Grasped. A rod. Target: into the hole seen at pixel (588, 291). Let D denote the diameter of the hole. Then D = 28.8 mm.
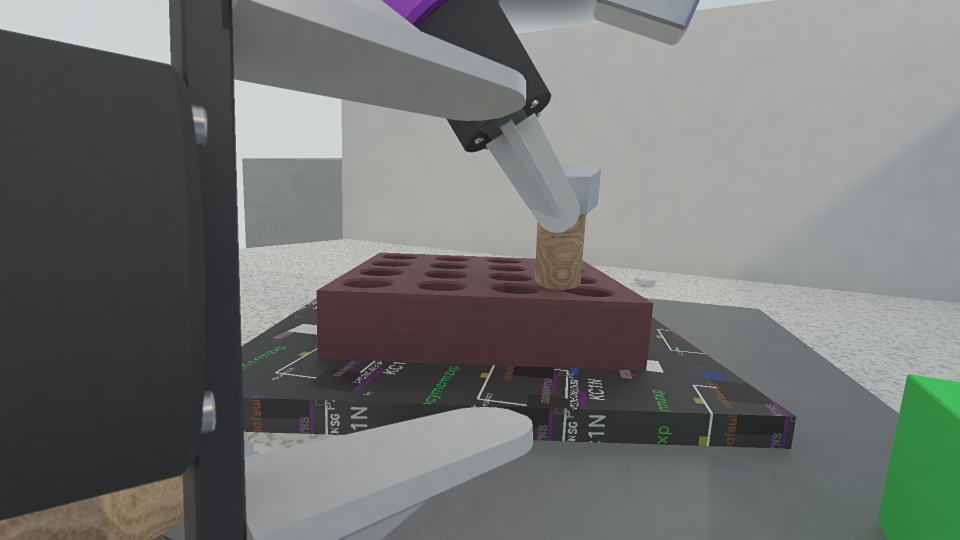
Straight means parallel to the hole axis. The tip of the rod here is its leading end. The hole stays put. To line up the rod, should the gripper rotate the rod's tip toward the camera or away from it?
Rotate the tip 15° toward the camera.
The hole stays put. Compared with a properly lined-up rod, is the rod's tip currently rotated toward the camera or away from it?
The tip is rotated 15° away from the camera.
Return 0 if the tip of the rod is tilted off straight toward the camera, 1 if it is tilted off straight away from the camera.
1
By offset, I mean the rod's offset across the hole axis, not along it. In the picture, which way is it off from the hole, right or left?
left
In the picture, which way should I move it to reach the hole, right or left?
right
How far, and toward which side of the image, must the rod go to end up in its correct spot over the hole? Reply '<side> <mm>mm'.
right 18.9mm
